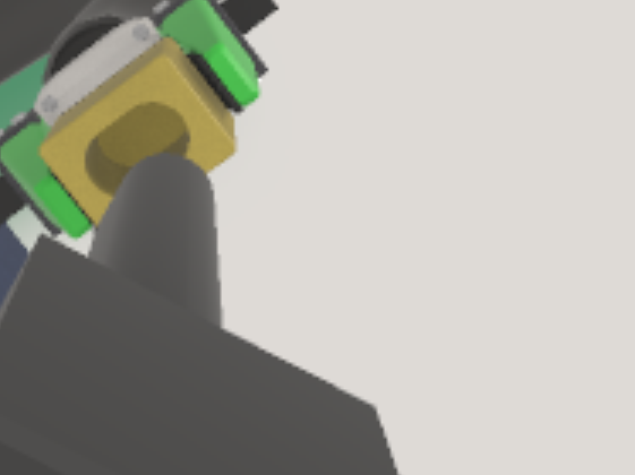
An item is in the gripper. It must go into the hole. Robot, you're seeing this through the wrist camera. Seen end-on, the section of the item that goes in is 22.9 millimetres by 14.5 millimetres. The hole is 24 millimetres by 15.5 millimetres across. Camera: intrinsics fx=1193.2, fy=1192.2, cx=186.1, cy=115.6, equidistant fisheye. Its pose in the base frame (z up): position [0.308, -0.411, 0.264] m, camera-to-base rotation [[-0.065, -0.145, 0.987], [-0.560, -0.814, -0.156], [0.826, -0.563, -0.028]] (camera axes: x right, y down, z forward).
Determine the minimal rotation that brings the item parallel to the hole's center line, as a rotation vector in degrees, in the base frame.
[0, -1, 1]
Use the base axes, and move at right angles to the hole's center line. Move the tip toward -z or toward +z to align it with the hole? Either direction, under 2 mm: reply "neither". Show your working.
Move to the right ≈ -6.9 mm, along [-0.09, -0.56, 0.82]
Move toward the bottom of the picture ≈ 5.3 mm, along [0.06, -0.83, -0.56]
z: -6.9 × 0.82 + 5.3 × -0.56 = -8.6 mm
Final answer: -z
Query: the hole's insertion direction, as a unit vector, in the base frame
[0.99, 0.00, 0.10]
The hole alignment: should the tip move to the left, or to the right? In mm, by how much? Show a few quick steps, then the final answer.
Tip at (153, 223), hole at (136, 150)
Gap along the axis ≈ 70.3 mm
Pushed straight in, it lands at (169, 126)
Its miss has a component of 33.1 px to the right
Scale that way ≈ 4.76 px/mm
Offset = 33.1 / 4.76 = 7.0 mm
Final answer: left, 7.0 mm
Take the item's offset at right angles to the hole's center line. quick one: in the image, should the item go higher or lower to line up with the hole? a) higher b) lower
b
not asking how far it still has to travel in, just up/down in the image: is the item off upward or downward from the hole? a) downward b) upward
b
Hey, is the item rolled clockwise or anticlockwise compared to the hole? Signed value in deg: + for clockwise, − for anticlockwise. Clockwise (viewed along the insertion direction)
-24
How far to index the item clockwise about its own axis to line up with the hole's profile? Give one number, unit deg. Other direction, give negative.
24
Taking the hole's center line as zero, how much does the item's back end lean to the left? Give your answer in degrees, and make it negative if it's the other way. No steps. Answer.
-1
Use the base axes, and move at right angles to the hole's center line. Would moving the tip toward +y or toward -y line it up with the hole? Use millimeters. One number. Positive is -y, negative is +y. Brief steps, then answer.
Move to the right ≈ -6.9 mm, along [-0.09, -0.56, 0.82]
Move toward the bottom of the picture ≈ 5.3 mm, along [0.06, -0.83, -0.56]
y: -6.9 × -0.56 + 5.3 × -0.83 = -0.5 mm
Final answer: 0.5
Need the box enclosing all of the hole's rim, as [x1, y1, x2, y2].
[84, 102, 189, 197]
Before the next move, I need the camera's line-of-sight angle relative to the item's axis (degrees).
16°
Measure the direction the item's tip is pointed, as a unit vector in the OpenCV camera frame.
[0.01, -0.18, 0.98]
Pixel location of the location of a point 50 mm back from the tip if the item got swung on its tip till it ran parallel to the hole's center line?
(131, 351)
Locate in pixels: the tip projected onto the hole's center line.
(108, 255)
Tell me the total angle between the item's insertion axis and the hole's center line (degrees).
2°
